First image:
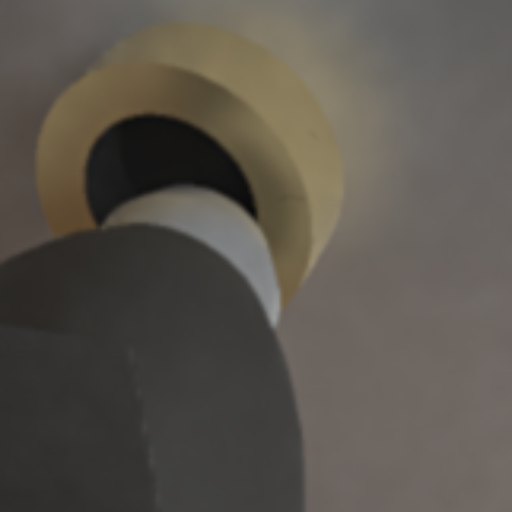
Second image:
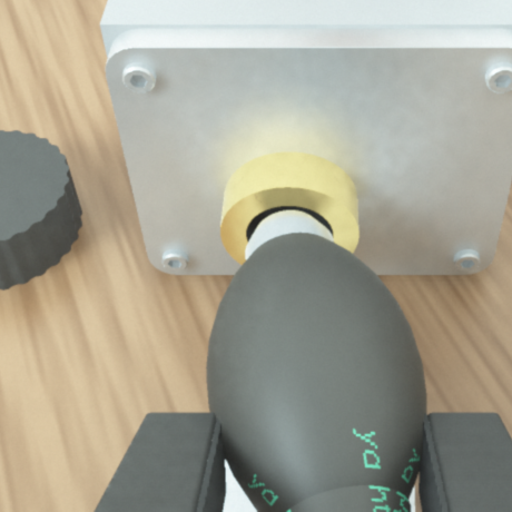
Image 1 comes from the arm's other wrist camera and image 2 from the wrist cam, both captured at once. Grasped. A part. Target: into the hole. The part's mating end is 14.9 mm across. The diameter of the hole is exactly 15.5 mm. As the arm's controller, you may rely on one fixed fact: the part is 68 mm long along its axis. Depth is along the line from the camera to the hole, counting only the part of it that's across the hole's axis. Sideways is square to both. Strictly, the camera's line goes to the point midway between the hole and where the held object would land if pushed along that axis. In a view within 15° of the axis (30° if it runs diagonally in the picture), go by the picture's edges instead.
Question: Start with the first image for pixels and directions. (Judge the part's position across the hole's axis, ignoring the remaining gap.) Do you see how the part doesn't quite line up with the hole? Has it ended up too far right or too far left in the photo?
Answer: It's ended up too far right.
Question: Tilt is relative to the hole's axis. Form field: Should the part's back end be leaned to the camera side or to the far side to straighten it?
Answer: The back end should be leaned 8° to the camera side.
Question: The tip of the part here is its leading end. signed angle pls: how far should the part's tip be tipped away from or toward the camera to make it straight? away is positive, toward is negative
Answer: +8°
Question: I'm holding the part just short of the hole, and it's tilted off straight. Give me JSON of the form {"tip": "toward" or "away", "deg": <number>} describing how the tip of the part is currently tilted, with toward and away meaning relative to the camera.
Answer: {"tip": "toward", "deg": 8}
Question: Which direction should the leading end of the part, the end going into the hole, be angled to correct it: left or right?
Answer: right
